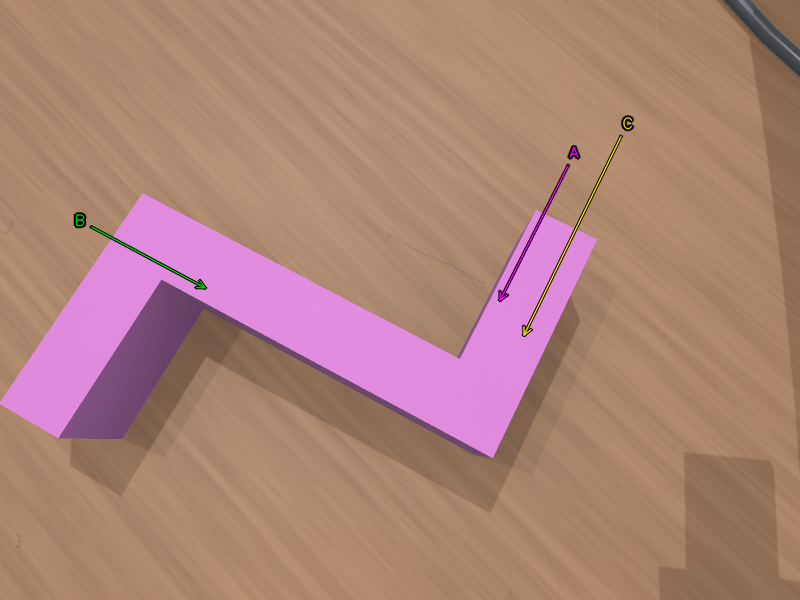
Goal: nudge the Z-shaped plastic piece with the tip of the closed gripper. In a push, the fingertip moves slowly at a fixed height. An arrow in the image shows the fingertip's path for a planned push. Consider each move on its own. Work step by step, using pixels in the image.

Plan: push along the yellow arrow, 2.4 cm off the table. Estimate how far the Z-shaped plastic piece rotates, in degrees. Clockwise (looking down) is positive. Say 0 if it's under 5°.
Center of mass: (317, 330)
Path: (621, 136) to (524, 335)
Looking along the push, its line passes 5.3 cm left of the center of mass.
Pushing on the left turns it clockwise.
Answer: 19

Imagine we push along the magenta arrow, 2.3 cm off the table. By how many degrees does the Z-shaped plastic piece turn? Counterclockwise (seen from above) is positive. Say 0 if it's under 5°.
Center of mass: (317, 330)
Path: (568, 165) to (500, 300)
Looking along the push, its line passes 4.2 cm left of the center of mass.
Pushing on the left turns it clockwise.
Answer: -18
